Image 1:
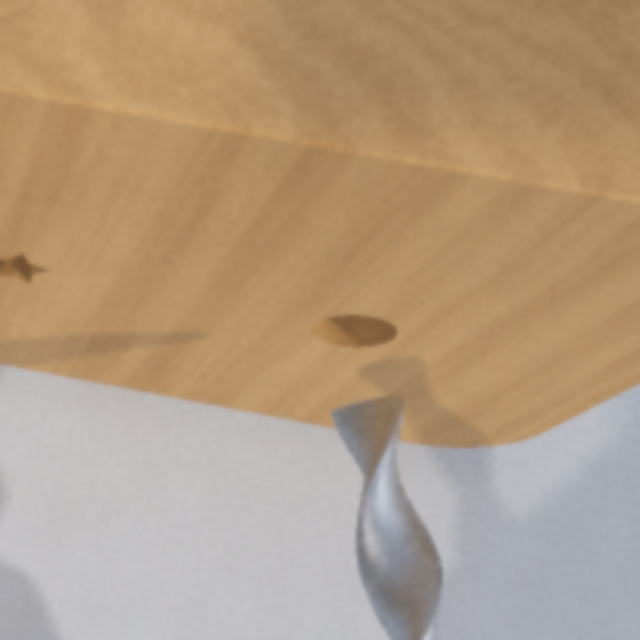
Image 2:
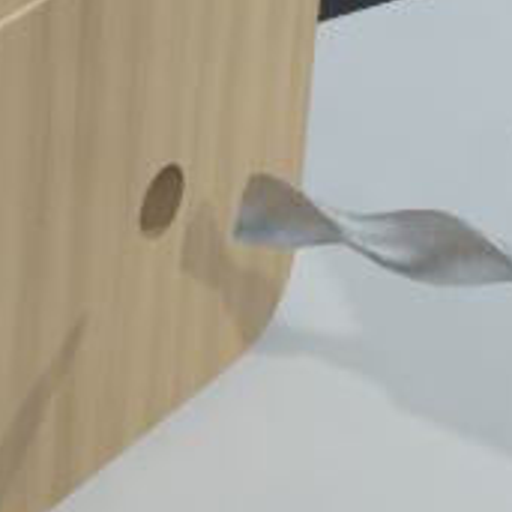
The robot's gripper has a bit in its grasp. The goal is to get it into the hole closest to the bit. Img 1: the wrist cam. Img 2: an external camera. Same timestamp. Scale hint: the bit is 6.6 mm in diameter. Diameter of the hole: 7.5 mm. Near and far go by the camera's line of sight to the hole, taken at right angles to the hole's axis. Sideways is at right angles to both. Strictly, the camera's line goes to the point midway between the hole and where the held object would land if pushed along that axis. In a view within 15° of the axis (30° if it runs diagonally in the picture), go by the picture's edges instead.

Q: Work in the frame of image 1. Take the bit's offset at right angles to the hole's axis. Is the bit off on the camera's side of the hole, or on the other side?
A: the camera's side
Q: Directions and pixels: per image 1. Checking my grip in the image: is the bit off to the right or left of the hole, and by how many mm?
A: Right, 1 mm
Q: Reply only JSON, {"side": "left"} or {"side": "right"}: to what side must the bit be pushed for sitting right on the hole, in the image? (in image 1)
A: {"side": "left"}
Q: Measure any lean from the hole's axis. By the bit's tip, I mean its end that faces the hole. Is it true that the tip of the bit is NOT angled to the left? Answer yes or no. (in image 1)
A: no
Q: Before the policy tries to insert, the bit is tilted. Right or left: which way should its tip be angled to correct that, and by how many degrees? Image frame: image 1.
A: Right, 12 degrees
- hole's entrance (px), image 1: [354, 331]
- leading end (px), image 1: [366, 405]
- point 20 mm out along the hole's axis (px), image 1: [344, 529]
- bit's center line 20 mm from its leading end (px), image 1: [410, 620]
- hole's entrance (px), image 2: [161, 202]
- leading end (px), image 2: [244, 206]
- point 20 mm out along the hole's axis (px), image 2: [346, 275]
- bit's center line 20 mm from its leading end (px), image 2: [453, 251]
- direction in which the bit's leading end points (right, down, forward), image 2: [-0.92, -0.14, 0.36]
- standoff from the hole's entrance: 9 mm
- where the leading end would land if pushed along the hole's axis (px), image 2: [166, 175]
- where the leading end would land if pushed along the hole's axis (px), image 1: [370, 322]
